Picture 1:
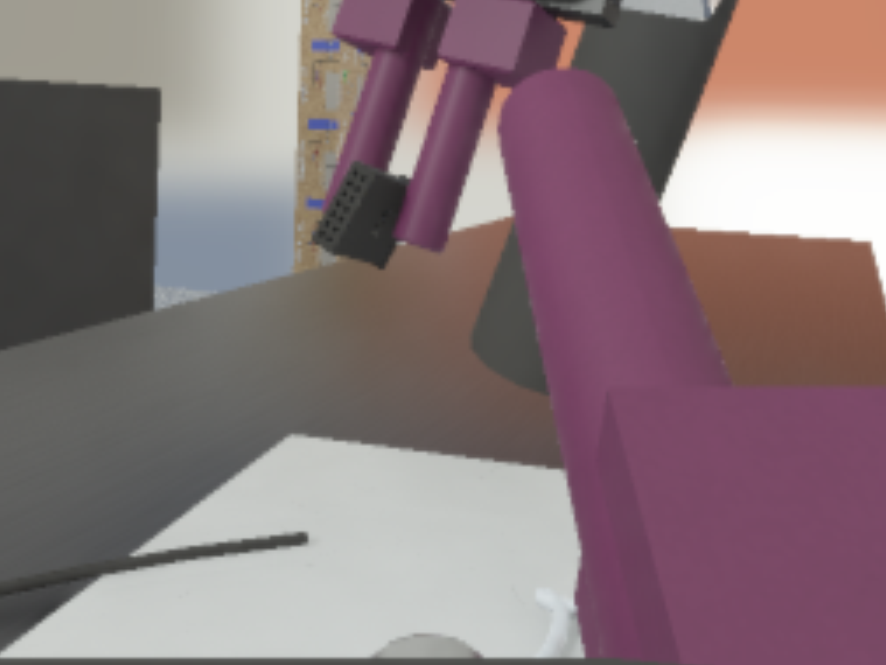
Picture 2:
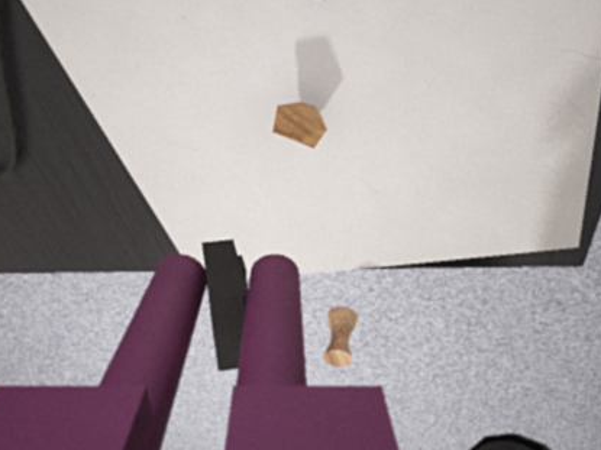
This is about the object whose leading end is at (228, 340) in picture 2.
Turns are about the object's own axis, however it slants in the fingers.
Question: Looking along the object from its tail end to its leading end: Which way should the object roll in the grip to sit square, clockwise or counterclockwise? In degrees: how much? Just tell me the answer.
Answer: 13° clockwise

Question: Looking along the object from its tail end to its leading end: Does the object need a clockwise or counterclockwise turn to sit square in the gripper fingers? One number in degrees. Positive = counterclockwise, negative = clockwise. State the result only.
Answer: -13
